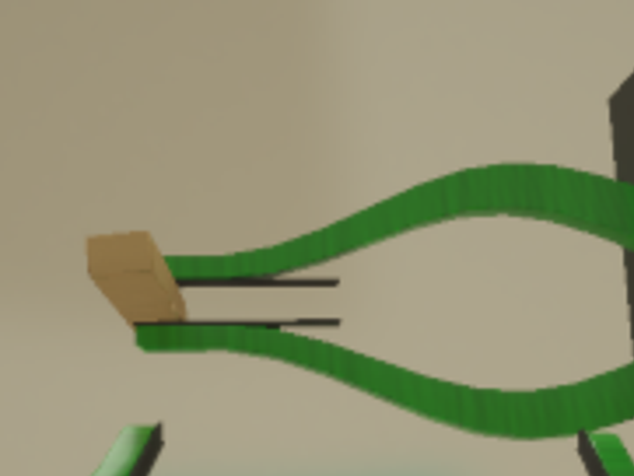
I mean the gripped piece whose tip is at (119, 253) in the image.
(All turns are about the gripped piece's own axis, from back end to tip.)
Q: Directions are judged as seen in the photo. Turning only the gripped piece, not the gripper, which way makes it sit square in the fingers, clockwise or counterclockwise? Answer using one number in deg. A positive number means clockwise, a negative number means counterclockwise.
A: 4
